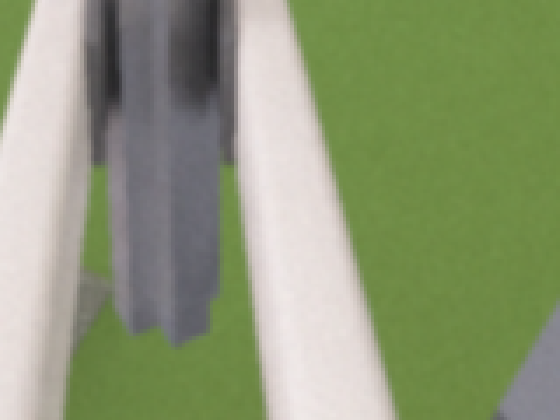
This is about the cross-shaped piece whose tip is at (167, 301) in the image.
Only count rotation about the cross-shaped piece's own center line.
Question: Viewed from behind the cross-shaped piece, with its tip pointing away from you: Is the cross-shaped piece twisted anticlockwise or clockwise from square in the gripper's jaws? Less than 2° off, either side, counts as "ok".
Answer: Anticlockwise
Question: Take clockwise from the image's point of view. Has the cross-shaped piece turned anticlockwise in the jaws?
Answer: Yes
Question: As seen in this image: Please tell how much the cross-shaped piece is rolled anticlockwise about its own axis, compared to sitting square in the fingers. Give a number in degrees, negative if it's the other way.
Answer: 28
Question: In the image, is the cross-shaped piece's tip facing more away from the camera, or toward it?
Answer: Away
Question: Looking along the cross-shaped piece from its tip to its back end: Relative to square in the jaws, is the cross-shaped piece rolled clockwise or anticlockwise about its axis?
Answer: Clockwise
